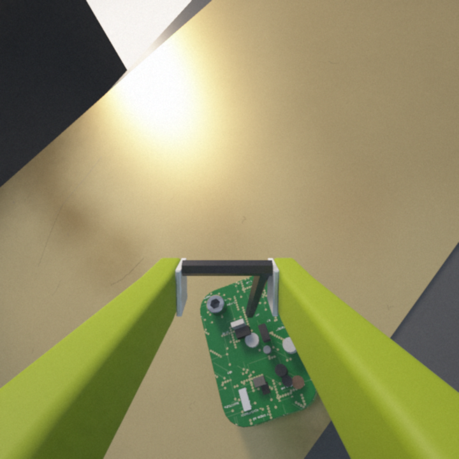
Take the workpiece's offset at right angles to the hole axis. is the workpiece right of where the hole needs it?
yes
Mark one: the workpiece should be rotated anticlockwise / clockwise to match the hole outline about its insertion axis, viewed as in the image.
anticlockwise
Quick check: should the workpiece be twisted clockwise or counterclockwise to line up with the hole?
counterclockwise
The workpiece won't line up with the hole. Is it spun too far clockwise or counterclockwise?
It's spun 16° too far clockwise.
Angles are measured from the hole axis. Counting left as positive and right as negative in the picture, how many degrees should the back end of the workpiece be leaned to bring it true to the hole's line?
15°
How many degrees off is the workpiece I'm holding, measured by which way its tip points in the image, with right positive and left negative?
-15°
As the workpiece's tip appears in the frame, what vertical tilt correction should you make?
Tip tilted down
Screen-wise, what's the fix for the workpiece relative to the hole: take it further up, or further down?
Take it further up on the screen.
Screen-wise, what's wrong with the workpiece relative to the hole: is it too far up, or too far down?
It's too far down on the screen.
